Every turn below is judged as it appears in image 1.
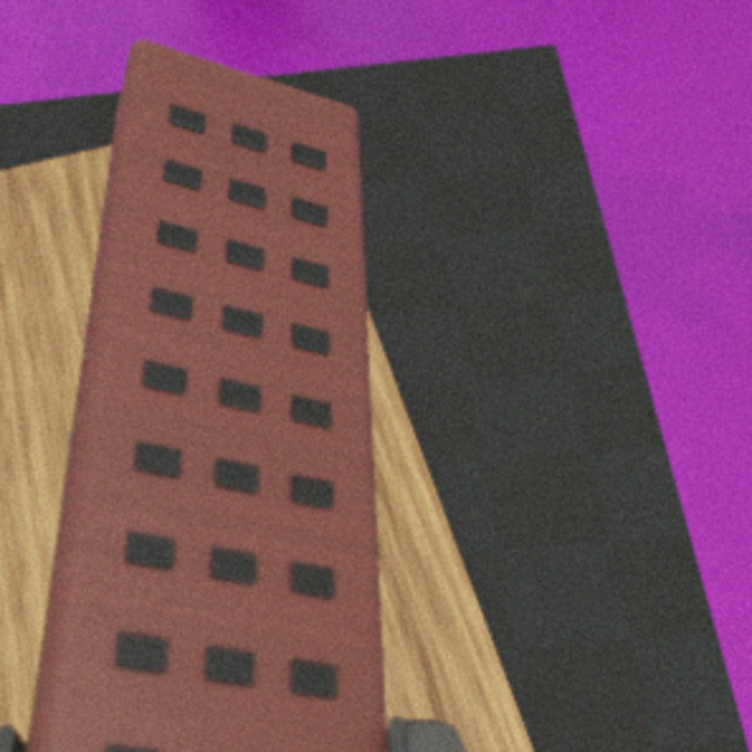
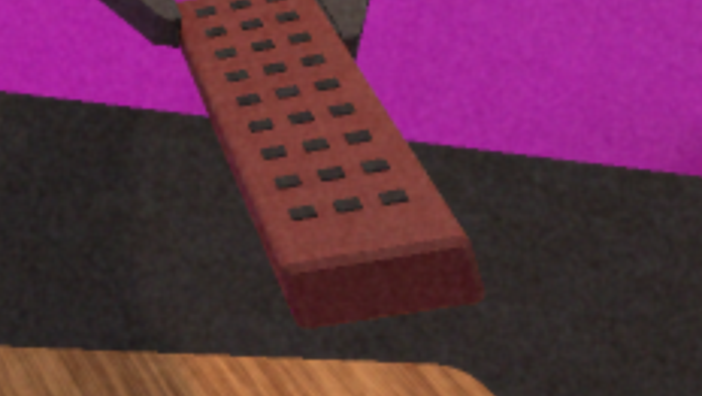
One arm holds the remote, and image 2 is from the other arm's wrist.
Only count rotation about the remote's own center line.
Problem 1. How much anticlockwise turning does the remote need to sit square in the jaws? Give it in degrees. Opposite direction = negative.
21.3
